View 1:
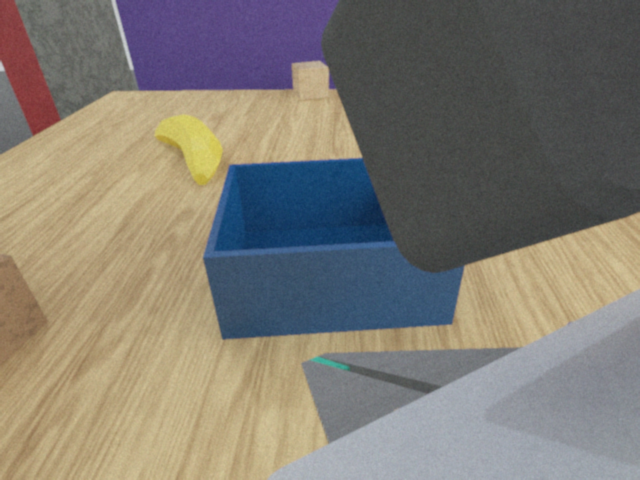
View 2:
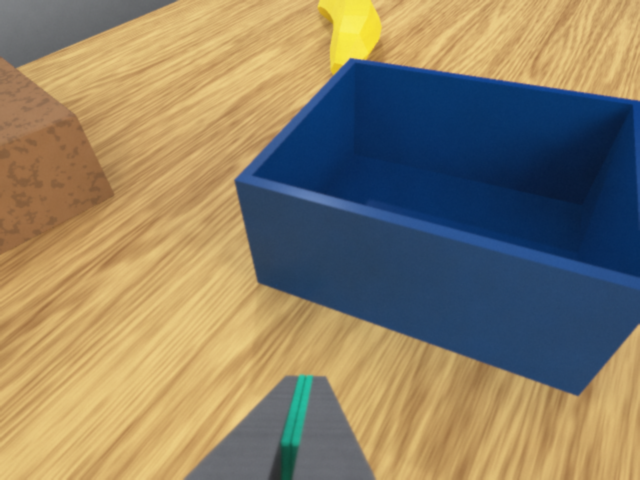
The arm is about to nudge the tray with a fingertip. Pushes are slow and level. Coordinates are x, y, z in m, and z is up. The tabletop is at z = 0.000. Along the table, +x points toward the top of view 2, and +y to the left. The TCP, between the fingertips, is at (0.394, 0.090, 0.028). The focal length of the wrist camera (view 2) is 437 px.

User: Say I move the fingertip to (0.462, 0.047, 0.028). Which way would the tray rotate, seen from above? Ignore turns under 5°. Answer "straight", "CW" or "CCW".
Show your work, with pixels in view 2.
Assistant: The push goes from (306, 393) to (428, 211).
In view 2, it goes mostly up.
The center of mass is at (440, 208). Projected to the push's height, it's at (444, 190).
The push's line passes through the center of mass.
Pushing up, through the center of mass, slides it with almost no turn.
Answer: straight
